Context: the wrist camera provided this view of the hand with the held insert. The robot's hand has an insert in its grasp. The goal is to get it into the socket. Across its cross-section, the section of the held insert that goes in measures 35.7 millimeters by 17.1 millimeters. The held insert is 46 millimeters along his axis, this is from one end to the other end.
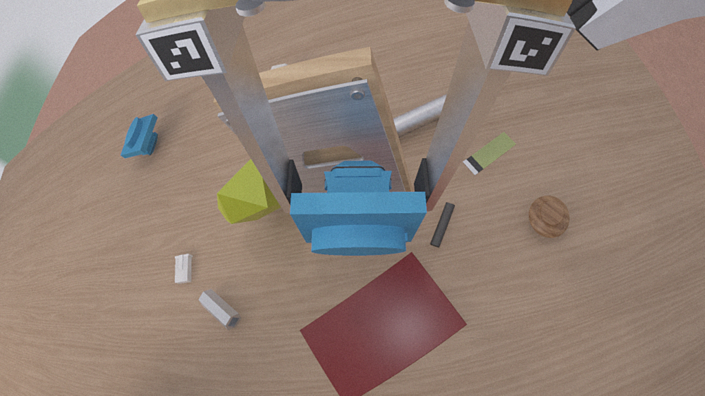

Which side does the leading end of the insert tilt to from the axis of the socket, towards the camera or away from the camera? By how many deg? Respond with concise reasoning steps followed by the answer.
If it were straight, the insert would be seen about 61° from end-on
It's seen about 62° from end-on
Its back end leans 62 - 61 = 1° away from the camera, so its leading end points towards the camera
Answer: 1° towards

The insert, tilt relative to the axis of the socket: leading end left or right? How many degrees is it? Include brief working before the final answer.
Leading end at (357, 165)
30 mm back along its center line: (358, 220)
If it were straight, that would be at (358, 219)
The difference has a component of 0.3 px right
At about 2.05 px/mm, that's 0.3 / 2.05 = 0.1 mm
Its back end leans asin(0.1 / 30) = 0° that way
Answer: 0°

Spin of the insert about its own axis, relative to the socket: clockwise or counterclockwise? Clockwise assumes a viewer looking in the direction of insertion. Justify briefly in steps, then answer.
Across its leading end, its midline runs from (336, 166) to (379, 165)
Matched to the socket, that would run from (337, 168) to (379, 162)
So it's rolled about 15° clockwise
Answer: clockwise

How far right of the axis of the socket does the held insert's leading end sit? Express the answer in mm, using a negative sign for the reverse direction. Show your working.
Leading end at (357, 165), socket at (328, 157)
Gap along the axis ≈ 11.2 mm
Pushed straight in, it lands at (357, 147)
Its miss has a component of 28.6 px right
Scale that way ≈ 1.81 px/mm
Offset = 28.6 / 1.81 = 15.8 mm
Answer: 15.8

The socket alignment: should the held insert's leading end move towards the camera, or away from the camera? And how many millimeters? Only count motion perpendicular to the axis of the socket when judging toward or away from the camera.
10.7 mm away

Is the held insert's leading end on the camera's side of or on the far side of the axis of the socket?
camera's side
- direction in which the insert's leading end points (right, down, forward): [0.00, -0.92, 0.39]
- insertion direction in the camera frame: [0.00, -0.92, 0.40]
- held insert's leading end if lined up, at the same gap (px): (328, 174)
